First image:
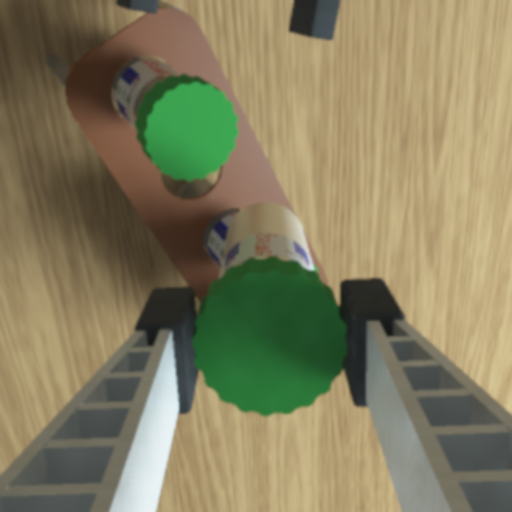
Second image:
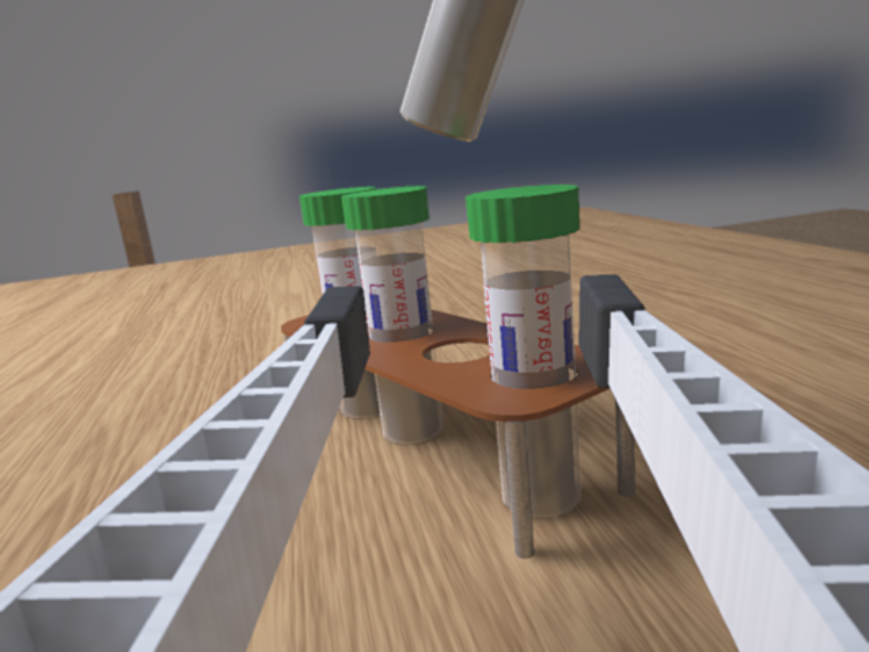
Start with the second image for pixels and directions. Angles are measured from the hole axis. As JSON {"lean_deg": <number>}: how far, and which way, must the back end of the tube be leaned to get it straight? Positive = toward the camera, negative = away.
{"lean_deg": -10}
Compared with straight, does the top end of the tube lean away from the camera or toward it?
toward
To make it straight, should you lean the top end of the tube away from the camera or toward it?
away
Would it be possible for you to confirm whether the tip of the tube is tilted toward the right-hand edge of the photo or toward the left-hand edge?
It is tilted toward the left-hand edge.
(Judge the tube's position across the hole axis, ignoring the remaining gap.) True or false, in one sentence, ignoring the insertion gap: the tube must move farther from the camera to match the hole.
True, it must move farther from the camera.
